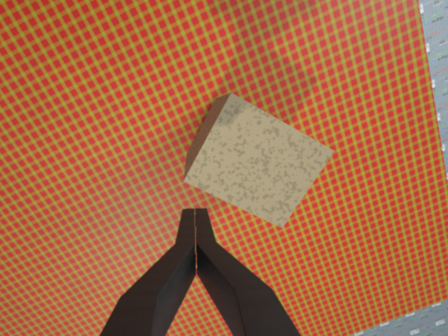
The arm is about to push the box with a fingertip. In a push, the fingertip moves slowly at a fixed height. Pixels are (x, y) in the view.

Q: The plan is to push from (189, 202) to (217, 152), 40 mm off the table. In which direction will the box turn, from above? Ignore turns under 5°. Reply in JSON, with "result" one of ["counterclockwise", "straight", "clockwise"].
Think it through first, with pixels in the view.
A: In the view, it goes mostly up.
The center of mass is at (244, 153).
The push's line passes left of the center of mass.
Pushing up, left of the center of mass, turns it clockwise.
Answer: {"result": "clockwise"}
